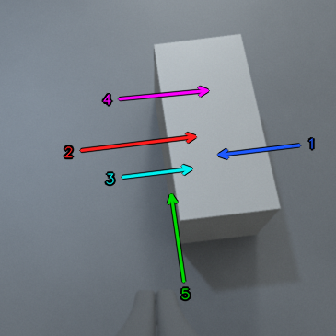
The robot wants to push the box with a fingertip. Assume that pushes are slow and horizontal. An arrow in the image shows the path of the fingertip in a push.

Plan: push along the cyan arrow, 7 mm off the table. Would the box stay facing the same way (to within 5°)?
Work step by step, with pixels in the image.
The push goes from [123, 177] to [190, 168].
In the image, it goes mostly right.
The center of mass is at [207, 142]. Projected to the push's height, it's at [204, 154].
The push's line passes below the center of mass.
Pushing right, below the center of mass, turns it counterclockwise.
Answer: No
